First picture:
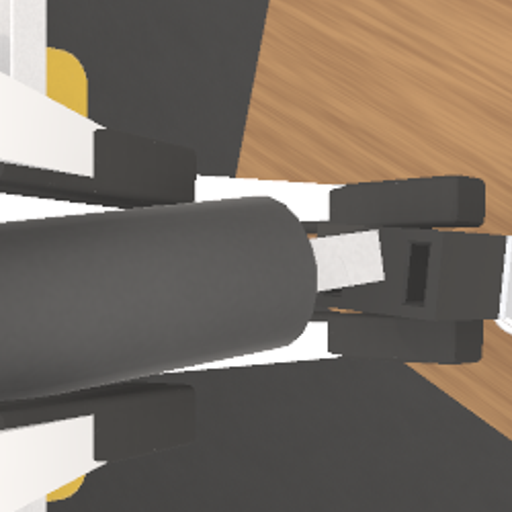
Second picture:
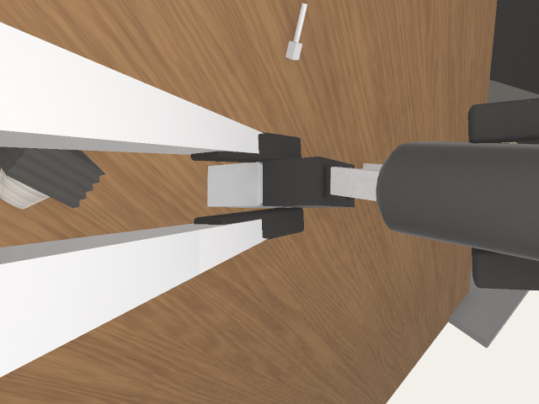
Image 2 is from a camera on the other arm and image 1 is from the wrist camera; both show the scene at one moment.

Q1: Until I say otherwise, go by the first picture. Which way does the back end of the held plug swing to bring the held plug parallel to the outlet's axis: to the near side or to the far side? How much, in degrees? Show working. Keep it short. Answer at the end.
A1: If it were straight, the held plug would be seen about 35° from end-on
It's seen about 46° from end-on
Its back end leans 46 - 35 = 11° to the far side, so its tip points to the near side
So: Near side, 11°

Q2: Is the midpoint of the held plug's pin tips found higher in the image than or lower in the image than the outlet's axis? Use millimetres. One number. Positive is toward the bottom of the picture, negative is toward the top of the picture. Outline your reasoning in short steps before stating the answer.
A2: Tip at (343, 259), outlet at (373, 269)
Gap along the axis ≈ 3.7 mm
Pushed straight in, it lands at (359, 260)
Its miss has a component of 8.8 px toward the top of the picture
Scale that way ≈ 7.56 px/mm
Offset = 8.8 / 7.56 = 1.2 mm
So: -1.2

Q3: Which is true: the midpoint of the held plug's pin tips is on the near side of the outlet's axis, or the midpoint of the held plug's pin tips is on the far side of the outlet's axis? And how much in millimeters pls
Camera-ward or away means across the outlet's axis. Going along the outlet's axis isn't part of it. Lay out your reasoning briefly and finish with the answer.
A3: The first picture: tip at (343, 259), outlet at (373, 269)
The second picture: tip at (348, 177), outlet at (338, 183)
Let g be the gap along the axis, d the offset away from the first picture's camera, and s the offset downward in the first picture
s ≈ -1.2 mm
In the first picture it looks 3.9 mm out along the axis: 0.56 g + 0.83 d + 0.01 s = 3.9
In the second picture it looks 2.4 mm out along the axis: 0.89 g - 0.45 d - 0.02 s = 2.4
Solving: g = 3.8 mm, d = 2.2 mm
So: Far side, 2.2 mm

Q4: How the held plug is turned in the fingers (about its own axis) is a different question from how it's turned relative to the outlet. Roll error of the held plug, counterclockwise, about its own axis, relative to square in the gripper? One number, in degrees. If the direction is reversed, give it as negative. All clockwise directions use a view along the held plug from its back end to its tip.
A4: 4

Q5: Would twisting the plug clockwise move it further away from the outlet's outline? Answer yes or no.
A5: No

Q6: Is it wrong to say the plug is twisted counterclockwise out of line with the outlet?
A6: No

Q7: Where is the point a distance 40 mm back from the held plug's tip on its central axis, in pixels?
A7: (78, 300)

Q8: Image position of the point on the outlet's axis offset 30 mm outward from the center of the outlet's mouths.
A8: (220, 265)

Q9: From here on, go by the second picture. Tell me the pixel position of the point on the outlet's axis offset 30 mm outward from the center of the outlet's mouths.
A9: (468, 177)

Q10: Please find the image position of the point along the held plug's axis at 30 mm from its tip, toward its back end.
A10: (477, 192)

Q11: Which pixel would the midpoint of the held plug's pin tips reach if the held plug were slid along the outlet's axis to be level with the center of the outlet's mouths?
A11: (334, 178)

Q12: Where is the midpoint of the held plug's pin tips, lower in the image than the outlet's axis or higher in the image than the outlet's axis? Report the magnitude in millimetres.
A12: Higher, 1.3 mm
